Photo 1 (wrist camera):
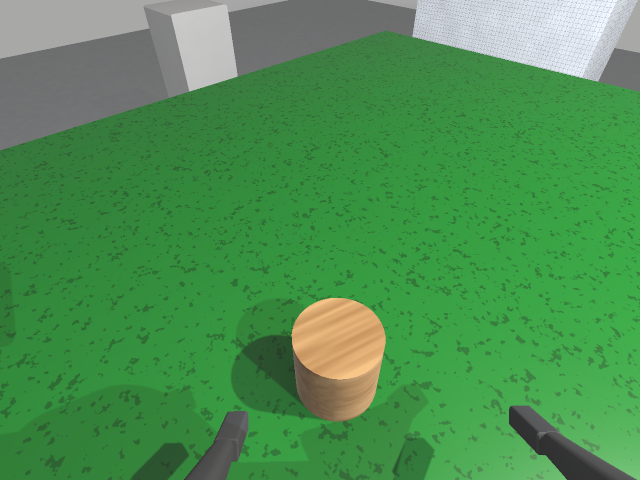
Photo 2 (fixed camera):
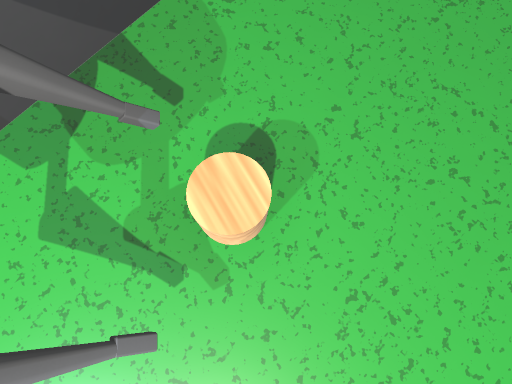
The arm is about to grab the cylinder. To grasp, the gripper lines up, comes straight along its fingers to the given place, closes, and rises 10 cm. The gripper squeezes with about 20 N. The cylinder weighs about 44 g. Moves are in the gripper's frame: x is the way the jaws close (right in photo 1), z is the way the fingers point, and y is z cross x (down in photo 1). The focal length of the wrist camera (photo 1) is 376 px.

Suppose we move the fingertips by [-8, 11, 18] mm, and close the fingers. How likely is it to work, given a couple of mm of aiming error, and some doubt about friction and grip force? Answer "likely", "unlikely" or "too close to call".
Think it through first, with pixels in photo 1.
Open fingertips: [239, 423] and [471, 419]
Their height above the table: 24 mm
Way in: clear.
Between the pads: nothing. They close 10 mm short of it.
Answer: unlikely

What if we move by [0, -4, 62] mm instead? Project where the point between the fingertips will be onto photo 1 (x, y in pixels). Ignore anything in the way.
[361, 355]

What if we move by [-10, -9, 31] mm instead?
[347, 367]

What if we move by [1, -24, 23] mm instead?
[372, 343]

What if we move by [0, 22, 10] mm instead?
[375, 453]

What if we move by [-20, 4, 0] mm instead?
[330, 428]

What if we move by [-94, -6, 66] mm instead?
[198, 352]

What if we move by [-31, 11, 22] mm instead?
[305, 417]

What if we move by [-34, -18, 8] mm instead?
[296, 368]
